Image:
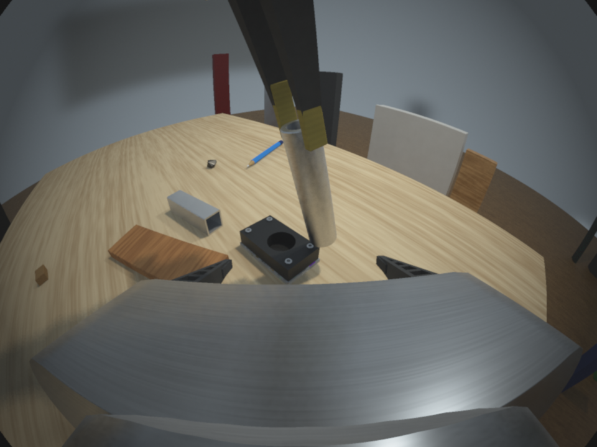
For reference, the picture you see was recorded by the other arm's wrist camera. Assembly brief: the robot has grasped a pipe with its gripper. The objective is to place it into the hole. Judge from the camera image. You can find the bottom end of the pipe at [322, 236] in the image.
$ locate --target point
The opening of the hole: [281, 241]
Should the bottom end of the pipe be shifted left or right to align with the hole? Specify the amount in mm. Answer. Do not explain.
31.5 mm left
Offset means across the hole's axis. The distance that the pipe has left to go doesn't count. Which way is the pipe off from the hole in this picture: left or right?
right
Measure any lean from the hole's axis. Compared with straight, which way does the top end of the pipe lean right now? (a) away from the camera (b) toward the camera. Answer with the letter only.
b
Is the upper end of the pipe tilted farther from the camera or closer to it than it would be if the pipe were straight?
closer
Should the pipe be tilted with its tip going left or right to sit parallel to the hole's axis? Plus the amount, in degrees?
13.7 deg left
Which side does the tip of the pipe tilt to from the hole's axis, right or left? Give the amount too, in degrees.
13.7 deg right
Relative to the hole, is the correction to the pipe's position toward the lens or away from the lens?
Away from the lens
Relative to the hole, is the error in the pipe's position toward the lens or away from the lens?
Toward the lens
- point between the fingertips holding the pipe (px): [302, 140]
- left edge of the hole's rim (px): [267, 240]
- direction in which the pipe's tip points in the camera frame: [0.21, 0.71, 0.68]
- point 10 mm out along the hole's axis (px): [281, 231]
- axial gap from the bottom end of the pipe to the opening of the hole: 11.5 mm
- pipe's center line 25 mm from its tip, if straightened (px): [326, 208]
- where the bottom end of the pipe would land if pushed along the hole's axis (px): [321, 247]
